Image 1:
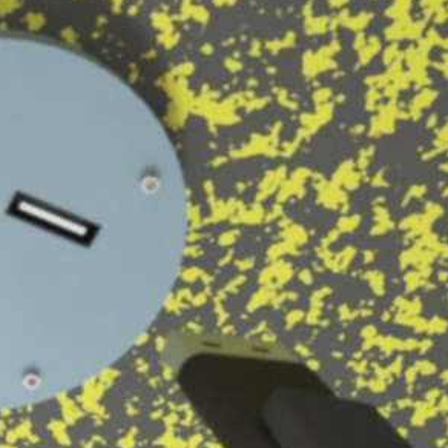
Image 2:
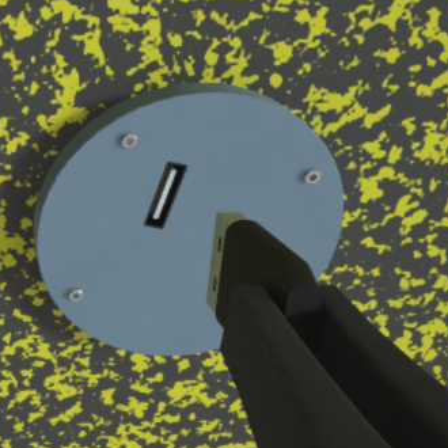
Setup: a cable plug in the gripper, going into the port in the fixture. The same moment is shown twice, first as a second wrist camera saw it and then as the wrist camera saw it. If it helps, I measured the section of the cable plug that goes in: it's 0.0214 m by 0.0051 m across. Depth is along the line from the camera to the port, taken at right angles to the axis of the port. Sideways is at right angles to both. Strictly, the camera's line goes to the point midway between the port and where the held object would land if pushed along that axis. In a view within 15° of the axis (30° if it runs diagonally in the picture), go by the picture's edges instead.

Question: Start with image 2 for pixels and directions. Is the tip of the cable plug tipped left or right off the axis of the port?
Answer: left
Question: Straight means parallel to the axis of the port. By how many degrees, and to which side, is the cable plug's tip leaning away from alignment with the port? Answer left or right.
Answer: 6 degrees, left
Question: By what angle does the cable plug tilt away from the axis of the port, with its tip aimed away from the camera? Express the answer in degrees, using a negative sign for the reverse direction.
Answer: +7
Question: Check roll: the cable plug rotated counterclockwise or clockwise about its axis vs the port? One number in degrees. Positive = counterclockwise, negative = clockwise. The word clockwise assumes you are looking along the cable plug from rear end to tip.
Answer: +12
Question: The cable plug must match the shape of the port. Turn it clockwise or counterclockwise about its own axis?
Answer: clockwise
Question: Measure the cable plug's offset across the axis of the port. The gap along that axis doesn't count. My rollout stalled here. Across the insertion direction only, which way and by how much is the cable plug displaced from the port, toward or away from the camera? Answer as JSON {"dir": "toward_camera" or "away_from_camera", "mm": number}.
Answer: {"dir": "toward_camera", "mm": 17.8}
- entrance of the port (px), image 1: (53, 219)
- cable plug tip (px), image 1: (219, 347)
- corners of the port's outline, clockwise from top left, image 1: (17, 192), (99, 227), (88, 246), (6, 212)
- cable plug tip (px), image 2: (222, 257)
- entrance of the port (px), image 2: (165, 196)
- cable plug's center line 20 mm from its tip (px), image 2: (261, 297)
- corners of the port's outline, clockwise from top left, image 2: (168, 163), (185, 166), (161, 227), (145, 224)
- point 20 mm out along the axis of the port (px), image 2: (183, 228)
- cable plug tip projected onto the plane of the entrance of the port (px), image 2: (151, 145)
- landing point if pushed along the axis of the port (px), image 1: (131, 208)
